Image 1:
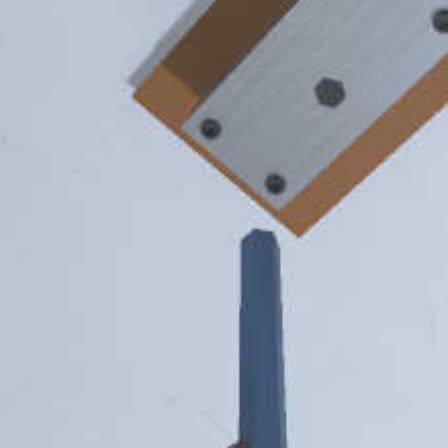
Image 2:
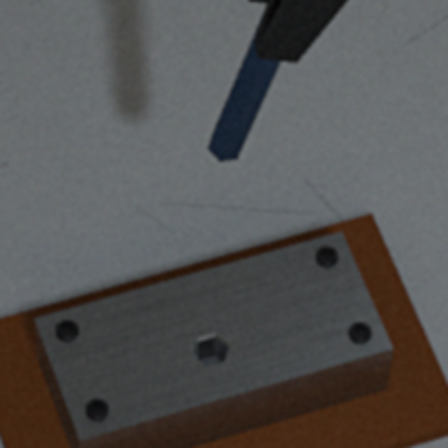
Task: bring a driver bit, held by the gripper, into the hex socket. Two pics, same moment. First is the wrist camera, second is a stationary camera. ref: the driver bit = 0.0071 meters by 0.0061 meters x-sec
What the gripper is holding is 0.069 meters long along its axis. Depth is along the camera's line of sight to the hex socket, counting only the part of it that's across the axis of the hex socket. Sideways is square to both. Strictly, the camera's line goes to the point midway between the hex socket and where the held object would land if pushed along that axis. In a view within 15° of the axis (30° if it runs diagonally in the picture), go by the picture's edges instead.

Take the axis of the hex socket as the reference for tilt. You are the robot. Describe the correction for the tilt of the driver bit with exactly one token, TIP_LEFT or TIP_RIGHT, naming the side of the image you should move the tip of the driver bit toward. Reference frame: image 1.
TIP_RIGHT

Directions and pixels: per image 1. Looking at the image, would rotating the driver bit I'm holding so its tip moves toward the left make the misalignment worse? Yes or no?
Yes

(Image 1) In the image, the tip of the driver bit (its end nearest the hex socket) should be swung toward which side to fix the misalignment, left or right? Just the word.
right

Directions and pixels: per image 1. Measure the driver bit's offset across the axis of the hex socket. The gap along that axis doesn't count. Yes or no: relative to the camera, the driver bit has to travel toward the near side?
No

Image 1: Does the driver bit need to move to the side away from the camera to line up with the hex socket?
Yes
